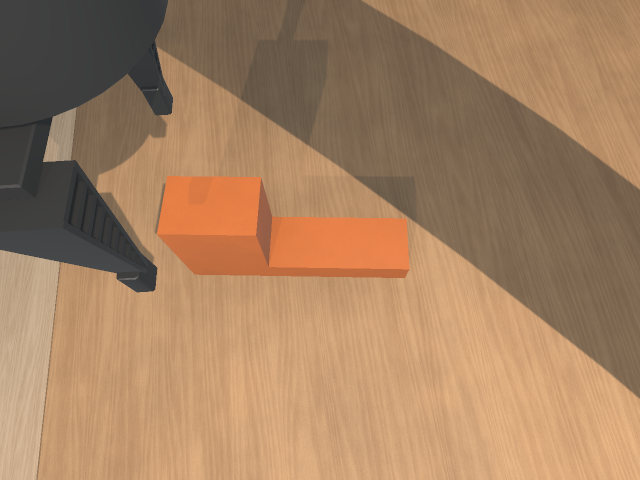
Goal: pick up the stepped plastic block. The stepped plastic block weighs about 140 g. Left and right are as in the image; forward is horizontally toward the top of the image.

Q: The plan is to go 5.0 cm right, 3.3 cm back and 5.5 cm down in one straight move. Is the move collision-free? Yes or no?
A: No
